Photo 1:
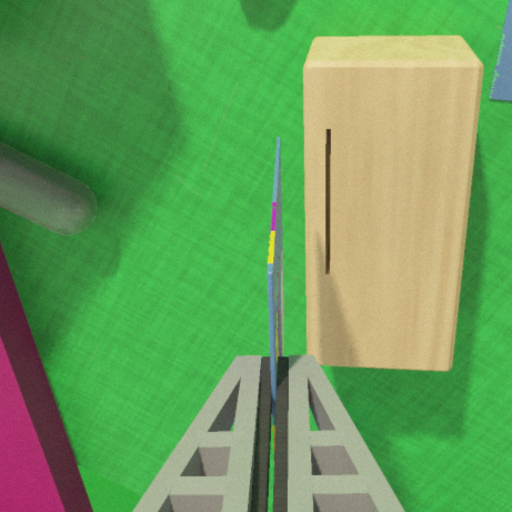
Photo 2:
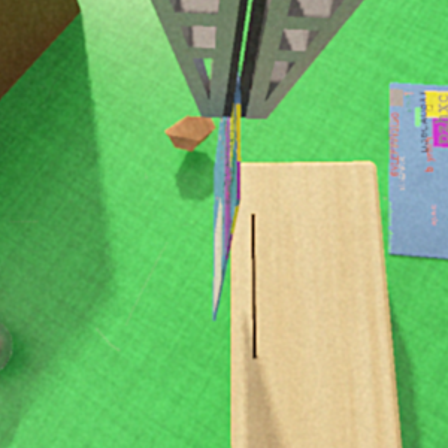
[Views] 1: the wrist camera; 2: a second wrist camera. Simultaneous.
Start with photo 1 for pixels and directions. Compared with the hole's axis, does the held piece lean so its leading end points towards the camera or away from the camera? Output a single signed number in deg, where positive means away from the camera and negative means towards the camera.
4

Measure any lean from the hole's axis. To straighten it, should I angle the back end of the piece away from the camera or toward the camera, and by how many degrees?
Away from the camera, 4 degrees

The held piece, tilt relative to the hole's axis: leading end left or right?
left

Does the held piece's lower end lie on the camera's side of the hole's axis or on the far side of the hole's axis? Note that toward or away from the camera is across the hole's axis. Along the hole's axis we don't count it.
camera's side

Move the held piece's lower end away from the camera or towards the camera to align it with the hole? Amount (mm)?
away, 3.8 mm

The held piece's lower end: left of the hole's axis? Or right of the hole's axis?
left

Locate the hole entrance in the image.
(328, 205)

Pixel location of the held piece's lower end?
(280, 223)

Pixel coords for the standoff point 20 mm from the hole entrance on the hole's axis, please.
(325, 231)

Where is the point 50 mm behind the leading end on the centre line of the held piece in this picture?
(277, 306)

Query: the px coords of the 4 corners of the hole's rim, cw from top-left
(325, 130), (330, 130), (330, 272), (325, 272)

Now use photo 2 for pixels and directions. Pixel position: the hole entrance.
(253, 283)

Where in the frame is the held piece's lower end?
(214, 241)

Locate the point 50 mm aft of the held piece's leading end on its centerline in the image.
(225, 168)

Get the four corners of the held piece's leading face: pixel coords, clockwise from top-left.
(214, 173), (216, 173), (215, 317), (212, 317)

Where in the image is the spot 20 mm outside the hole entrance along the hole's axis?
(254, 266)

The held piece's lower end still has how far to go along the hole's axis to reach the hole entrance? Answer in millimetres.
27.6 mm

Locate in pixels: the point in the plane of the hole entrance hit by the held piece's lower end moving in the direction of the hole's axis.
(217, 267)

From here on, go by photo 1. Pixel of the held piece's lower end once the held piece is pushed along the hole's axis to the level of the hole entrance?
(289, 188)

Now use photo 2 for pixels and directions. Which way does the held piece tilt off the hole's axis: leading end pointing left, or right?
left

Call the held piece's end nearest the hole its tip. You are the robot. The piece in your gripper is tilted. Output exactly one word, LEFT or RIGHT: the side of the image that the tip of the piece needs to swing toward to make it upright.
RIGHT

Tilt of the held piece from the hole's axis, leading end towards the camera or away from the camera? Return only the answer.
towards

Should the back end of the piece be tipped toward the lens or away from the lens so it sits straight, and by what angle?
Toward the lens, 3°
